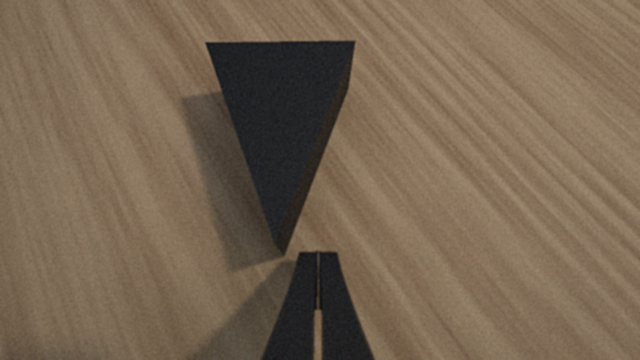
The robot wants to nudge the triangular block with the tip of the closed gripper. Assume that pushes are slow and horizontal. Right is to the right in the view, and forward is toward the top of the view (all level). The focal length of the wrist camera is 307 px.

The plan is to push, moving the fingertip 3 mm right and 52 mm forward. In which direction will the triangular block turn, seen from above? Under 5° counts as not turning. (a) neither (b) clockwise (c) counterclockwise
a
